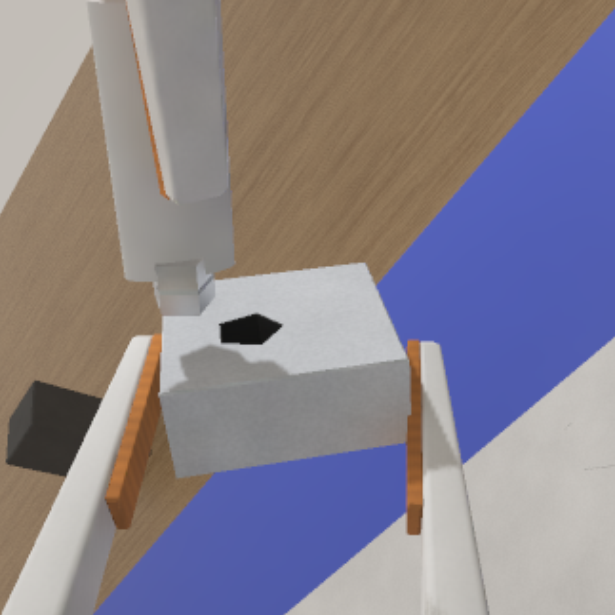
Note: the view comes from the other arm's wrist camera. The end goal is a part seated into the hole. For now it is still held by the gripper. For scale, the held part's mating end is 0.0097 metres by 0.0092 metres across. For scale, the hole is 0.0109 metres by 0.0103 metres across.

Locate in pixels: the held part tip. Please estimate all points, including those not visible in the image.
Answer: (184, 302)
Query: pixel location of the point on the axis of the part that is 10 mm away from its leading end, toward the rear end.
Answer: (178, 247)
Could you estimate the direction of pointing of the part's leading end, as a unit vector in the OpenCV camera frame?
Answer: [-0.05, 0.82, 0.56]
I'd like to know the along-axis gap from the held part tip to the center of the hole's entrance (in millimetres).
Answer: 7
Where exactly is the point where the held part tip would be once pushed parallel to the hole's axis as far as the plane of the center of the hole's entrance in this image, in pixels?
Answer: (191, 340)
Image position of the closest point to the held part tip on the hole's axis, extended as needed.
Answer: (243, 292)
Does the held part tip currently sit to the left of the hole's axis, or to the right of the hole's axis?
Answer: Left
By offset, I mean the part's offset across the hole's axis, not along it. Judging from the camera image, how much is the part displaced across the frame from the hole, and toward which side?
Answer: 10 mm toward the left
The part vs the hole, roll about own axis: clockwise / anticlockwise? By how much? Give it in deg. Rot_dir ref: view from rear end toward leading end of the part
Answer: 10° anticlockwise
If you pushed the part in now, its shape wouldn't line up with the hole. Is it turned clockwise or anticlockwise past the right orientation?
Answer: It's turned anticlockwise past it.
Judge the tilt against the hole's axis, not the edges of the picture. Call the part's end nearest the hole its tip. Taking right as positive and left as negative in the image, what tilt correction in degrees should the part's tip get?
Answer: 4°
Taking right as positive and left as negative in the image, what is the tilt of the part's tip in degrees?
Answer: -4°
